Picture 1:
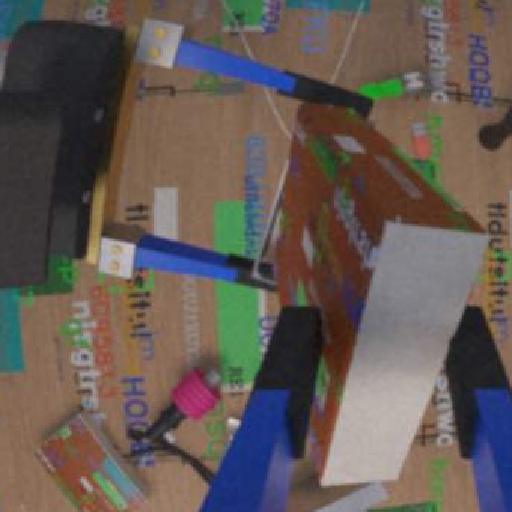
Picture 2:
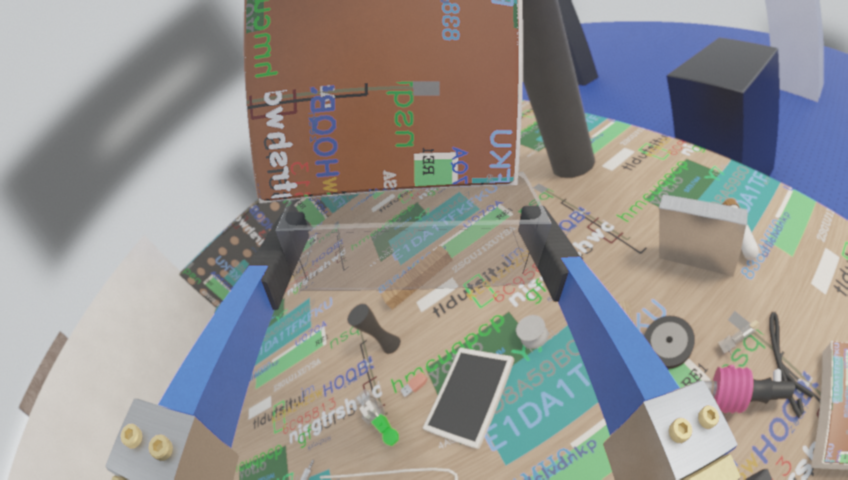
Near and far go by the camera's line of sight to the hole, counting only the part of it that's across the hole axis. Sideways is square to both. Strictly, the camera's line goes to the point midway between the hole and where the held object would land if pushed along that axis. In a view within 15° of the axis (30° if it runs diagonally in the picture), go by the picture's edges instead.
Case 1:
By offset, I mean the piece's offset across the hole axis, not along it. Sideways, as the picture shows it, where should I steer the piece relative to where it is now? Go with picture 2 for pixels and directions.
Further right
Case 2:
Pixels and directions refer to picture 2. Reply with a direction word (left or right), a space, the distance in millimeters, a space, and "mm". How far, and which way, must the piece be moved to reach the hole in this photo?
right 7.3 mm
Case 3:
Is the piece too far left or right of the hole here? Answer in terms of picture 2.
left
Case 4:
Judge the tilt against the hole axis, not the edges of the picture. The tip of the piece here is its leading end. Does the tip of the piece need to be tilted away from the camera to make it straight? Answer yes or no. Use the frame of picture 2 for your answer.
yes
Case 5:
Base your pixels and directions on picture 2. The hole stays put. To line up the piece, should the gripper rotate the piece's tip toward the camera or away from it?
Rotate the tip 18° away from the camera.
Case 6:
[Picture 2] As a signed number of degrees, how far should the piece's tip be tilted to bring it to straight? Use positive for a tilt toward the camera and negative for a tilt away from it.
-18°
